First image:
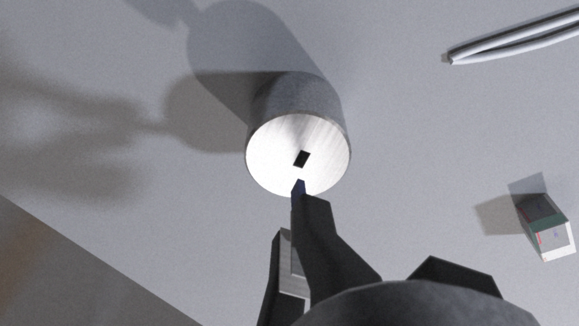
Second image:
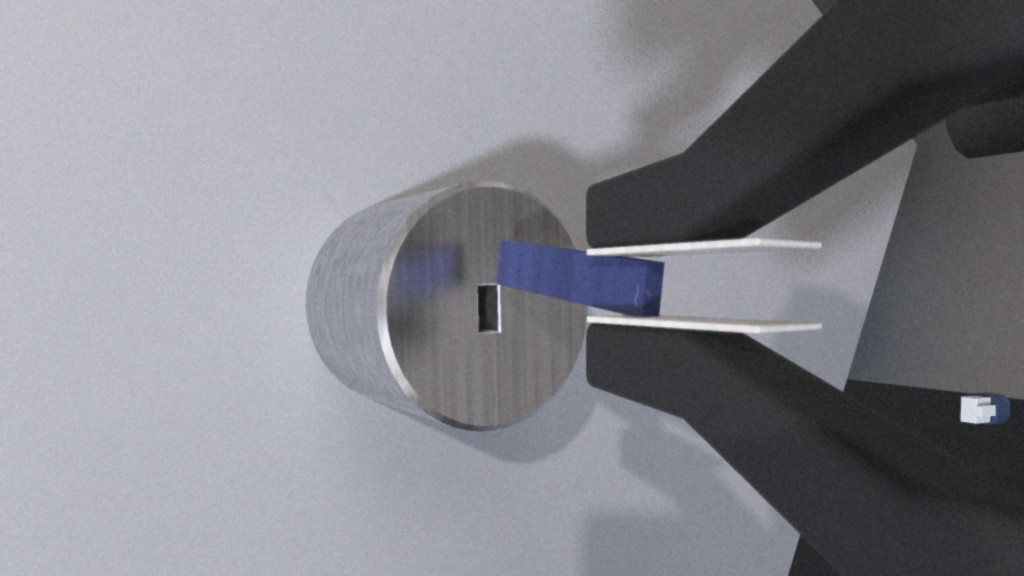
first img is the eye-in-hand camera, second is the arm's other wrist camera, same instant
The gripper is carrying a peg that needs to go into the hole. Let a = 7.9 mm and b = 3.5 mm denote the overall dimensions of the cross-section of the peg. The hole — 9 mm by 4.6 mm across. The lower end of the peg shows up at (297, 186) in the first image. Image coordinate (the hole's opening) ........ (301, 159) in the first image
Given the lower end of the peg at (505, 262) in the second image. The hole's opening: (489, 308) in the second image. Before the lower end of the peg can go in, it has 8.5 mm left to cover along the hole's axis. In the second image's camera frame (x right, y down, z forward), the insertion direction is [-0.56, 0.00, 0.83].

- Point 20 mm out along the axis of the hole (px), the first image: (302, 188)
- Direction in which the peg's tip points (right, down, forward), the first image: [-0.03, -0.48, 0.88]
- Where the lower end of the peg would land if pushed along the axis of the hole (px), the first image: (297, 174)
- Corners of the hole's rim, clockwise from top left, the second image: (478, 285), (498, 284), (499, 331), (479, 332)

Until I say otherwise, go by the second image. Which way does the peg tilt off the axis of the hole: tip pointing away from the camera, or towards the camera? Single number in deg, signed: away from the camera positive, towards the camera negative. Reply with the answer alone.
-1

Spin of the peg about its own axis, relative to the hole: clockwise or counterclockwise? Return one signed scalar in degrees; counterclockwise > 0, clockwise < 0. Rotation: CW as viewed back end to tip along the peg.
-2
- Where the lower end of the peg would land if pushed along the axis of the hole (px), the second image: (481, 263)
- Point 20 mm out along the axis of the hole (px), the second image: (552, 311)
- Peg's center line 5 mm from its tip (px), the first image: (298, 192)

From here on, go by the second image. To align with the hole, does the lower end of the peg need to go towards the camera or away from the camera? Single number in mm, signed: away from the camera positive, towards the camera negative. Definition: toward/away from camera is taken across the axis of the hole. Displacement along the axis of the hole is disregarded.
+1.8

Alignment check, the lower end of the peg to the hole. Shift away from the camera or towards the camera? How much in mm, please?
1.8 mm away

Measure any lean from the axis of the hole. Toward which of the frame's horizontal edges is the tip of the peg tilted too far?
Toward the top edge

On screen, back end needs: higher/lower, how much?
Higher, 8°

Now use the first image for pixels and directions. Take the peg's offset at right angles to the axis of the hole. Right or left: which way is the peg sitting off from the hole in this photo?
left
